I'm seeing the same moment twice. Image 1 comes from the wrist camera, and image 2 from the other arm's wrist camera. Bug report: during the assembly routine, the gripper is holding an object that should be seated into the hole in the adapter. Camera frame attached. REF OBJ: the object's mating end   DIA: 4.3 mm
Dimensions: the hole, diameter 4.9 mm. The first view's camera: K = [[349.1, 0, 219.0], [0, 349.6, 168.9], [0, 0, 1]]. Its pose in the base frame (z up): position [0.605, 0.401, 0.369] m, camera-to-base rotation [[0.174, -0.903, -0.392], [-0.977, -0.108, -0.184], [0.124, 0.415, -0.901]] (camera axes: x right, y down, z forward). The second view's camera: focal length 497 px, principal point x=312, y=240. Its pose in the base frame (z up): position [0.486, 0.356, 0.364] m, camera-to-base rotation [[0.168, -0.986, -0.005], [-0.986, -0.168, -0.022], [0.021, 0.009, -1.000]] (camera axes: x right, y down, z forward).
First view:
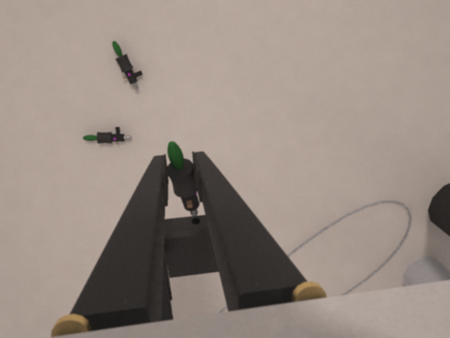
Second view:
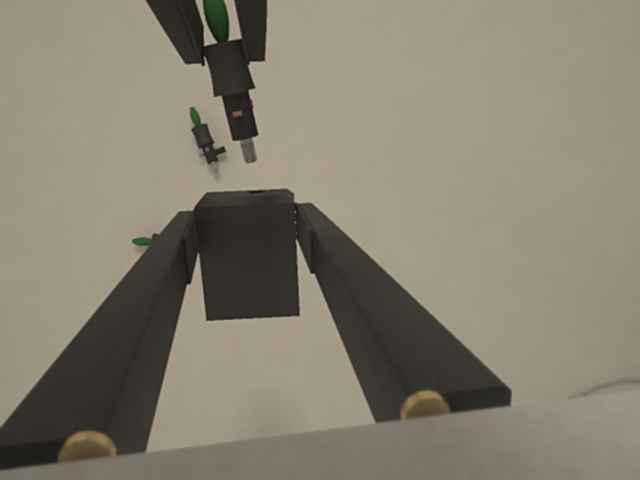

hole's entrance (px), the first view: x=195, y=221
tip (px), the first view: x=194, y=213
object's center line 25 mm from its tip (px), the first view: x=184, y=183
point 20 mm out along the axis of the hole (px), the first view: x=194, y=196
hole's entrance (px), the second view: x=256, y=192
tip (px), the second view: x=251, y=162
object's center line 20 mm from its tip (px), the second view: x=236, y=98
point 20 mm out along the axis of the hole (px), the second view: x=251, y=130
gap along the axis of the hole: 10 mm
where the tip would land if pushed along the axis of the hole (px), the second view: x=253, y=194
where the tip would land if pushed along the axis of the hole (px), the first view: x=195, y=226

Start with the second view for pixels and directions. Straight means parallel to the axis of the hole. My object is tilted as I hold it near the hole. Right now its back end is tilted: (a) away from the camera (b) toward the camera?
b

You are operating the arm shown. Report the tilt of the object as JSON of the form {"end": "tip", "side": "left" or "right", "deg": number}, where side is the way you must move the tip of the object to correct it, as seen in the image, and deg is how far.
{"end": "tip", "side": "left", "deg": 9.2}

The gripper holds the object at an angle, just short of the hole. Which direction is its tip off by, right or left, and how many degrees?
Right, 9.2 degrees

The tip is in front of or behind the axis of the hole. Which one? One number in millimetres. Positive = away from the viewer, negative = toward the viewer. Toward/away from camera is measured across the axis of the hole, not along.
-4

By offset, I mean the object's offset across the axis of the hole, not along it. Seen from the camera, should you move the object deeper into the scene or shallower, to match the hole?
Deeper

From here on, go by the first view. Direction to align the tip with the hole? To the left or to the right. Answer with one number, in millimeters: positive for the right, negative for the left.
0

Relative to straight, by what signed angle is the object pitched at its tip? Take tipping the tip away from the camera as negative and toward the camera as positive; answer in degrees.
-3.1°
